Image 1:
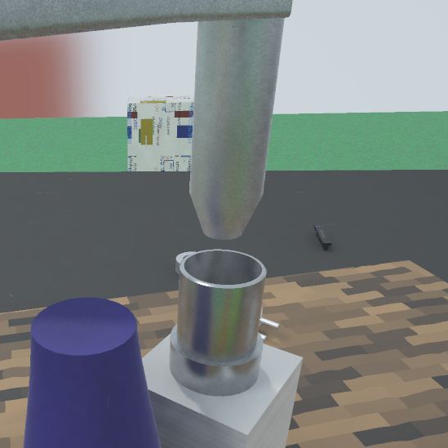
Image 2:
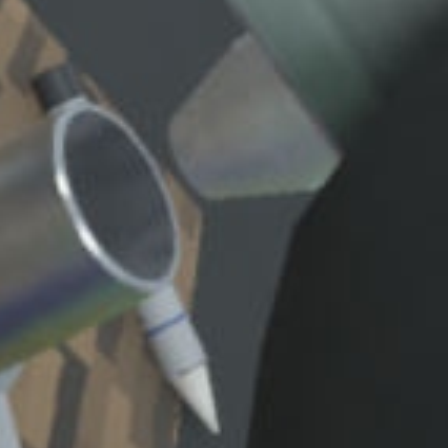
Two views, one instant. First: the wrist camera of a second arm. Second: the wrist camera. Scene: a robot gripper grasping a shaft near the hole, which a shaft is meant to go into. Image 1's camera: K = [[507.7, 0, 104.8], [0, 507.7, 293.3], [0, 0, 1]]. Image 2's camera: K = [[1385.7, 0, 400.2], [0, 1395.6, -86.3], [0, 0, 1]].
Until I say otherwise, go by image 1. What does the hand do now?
It's lined up and straight, so push it straight in.
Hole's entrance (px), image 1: (222, 266)
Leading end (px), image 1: (222, 232)
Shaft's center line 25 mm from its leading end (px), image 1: (229, 141)
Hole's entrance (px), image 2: (121, 194)
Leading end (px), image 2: (195, 157)
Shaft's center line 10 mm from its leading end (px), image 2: (266, 119)
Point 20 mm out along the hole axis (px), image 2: (261, 119)
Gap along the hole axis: 10.9 mm
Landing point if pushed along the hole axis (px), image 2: (119, 197)
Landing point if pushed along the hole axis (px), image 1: (219, 266)

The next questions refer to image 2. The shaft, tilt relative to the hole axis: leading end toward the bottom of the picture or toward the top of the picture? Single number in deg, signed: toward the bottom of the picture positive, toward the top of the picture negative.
0
